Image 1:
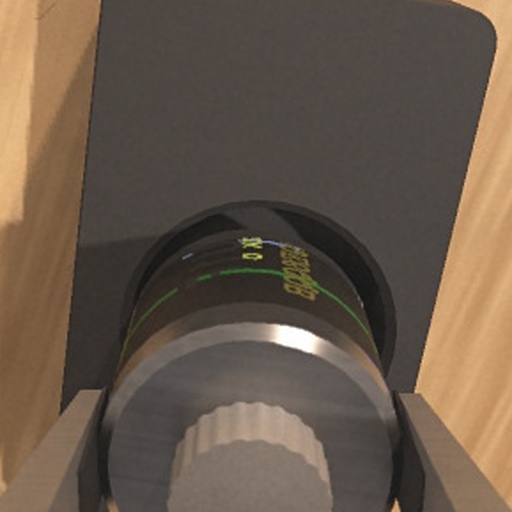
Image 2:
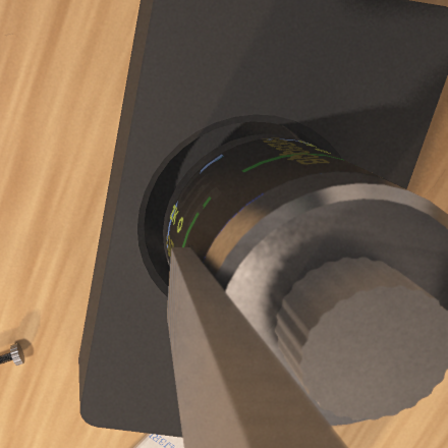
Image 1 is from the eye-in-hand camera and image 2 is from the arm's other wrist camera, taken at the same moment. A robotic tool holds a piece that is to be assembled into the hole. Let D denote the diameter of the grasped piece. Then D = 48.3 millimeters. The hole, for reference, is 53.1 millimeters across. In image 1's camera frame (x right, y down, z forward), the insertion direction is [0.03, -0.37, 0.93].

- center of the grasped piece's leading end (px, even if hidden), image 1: (248, 340)
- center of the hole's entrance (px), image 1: (257, 335)
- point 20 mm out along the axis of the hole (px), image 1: (258, 375)
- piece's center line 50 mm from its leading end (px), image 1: (249, 459)
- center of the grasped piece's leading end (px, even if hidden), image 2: (254, 226)
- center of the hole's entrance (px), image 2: (245, 225)
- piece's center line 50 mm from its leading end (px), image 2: (335, 311)
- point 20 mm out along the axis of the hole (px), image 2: (269, 251)
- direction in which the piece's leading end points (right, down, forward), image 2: [0.00, -0.36, 0.93]
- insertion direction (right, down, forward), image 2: [0.00, -0.36, 0.93]
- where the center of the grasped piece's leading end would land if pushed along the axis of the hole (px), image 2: (252, 223)
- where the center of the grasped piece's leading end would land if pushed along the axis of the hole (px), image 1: (248, 336)
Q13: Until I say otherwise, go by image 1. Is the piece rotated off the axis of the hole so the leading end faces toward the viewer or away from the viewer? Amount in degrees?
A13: 0 degrees
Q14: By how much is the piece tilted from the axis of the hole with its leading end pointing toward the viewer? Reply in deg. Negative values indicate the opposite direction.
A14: 0
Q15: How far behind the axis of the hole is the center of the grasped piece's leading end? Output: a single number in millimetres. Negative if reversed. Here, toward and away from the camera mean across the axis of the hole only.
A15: 0.3
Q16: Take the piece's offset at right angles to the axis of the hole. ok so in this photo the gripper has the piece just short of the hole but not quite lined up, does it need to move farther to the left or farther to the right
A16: farther to the right
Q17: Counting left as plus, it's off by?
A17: 1.7 mm
